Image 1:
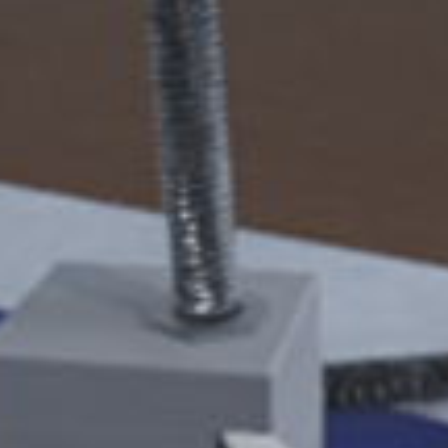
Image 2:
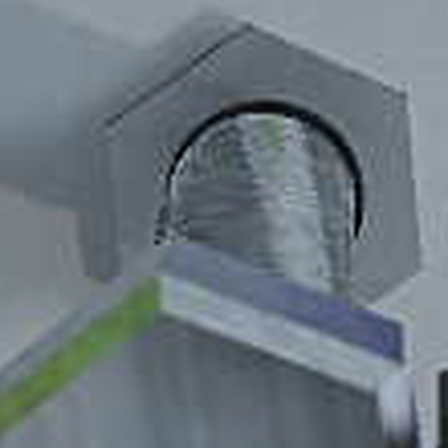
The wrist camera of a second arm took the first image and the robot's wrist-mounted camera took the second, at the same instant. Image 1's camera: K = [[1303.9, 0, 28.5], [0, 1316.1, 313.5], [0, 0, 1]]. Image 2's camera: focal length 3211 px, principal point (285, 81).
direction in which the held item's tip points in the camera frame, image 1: [0.13, 0.92, 0.37]
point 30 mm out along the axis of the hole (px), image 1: (201, 186)
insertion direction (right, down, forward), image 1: [0.10, 0.92, 0.39]
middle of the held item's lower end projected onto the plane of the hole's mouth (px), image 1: (207, 309)
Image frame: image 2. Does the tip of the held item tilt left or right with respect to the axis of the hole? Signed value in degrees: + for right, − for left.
2
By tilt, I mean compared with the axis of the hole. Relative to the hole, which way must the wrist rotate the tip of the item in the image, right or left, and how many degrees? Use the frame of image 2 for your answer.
Left, 2 degrees
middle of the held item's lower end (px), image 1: (206, 302)
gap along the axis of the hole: 2 mm
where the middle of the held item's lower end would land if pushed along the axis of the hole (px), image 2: (262, 198)
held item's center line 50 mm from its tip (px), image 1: (188, 90)
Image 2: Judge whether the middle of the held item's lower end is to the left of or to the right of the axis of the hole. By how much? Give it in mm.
0 mm
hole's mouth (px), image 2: (264, 198)
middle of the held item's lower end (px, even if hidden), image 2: (262, 202)
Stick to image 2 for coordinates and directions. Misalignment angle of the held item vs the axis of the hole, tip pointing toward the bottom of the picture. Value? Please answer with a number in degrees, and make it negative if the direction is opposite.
0
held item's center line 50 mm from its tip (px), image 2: (235, 341)
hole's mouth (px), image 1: (207, 309)
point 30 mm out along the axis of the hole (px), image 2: (264, 276)
